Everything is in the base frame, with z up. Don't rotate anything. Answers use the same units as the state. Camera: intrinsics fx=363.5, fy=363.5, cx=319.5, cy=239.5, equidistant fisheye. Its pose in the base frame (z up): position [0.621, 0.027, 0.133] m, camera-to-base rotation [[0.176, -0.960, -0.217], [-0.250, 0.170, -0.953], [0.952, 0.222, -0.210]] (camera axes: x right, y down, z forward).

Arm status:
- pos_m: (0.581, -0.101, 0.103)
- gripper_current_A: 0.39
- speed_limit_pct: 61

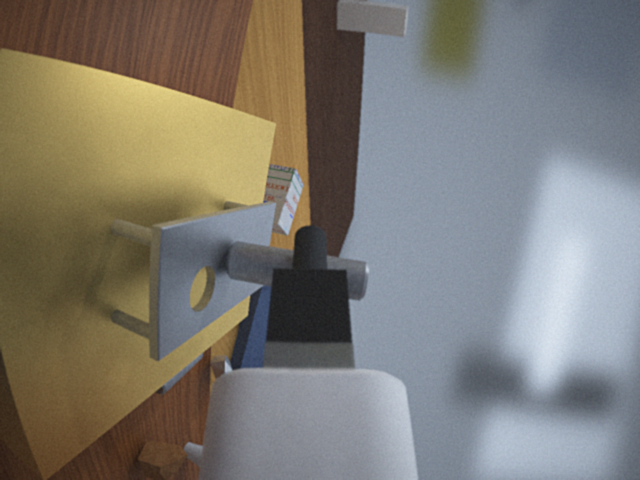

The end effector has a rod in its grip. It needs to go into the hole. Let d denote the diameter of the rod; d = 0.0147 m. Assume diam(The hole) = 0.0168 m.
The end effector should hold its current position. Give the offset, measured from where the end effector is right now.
(0.000, 0.000, 0.000)
